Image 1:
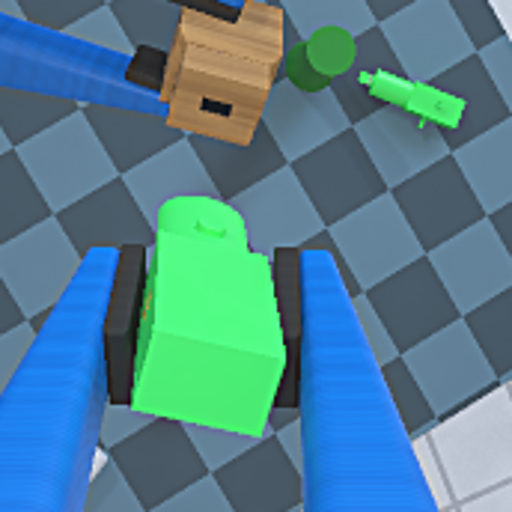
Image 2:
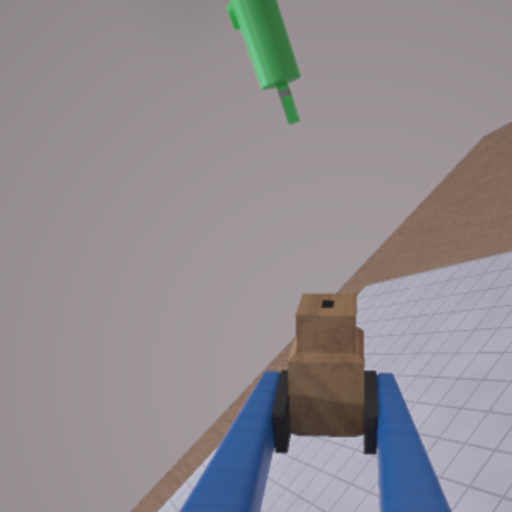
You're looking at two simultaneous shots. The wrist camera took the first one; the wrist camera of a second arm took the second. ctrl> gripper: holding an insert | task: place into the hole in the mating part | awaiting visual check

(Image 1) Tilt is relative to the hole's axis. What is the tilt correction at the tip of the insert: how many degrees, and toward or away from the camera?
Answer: 18° toward the camera
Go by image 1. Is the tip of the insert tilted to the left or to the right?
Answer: The tip is tilted to the left.
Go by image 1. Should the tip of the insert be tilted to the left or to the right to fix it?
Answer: The tip should be tilted to the right.
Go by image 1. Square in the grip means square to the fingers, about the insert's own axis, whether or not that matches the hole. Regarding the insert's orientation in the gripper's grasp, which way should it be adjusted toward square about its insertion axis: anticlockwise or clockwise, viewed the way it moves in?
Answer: Anticlockwise
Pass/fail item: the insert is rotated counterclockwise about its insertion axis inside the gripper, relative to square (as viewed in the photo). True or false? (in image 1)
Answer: False
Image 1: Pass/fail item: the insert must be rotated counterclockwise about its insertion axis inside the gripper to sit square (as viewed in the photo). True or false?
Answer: True
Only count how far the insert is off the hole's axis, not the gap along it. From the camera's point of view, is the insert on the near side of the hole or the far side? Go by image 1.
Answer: The near side.
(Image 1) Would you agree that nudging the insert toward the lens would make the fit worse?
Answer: Yes
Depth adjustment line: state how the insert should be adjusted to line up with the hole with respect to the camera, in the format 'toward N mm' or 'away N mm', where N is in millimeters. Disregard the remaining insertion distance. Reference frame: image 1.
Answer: away 5 mm
